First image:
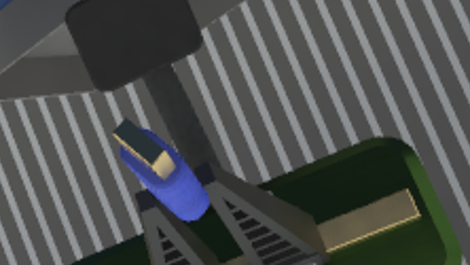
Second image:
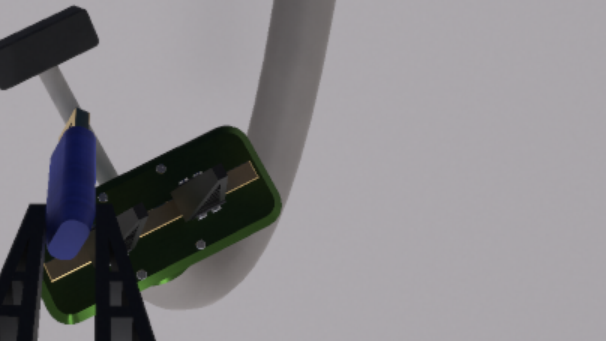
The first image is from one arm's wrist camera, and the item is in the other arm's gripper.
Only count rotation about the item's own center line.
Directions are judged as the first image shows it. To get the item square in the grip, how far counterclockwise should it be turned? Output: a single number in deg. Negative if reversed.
-26

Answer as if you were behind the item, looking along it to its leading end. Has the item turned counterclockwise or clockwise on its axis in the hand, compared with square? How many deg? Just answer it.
26° clockwise

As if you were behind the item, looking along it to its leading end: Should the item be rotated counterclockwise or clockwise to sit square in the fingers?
counterclockwise

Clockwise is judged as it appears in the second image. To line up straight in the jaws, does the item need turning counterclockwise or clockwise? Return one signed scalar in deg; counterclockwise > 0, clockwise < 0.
26
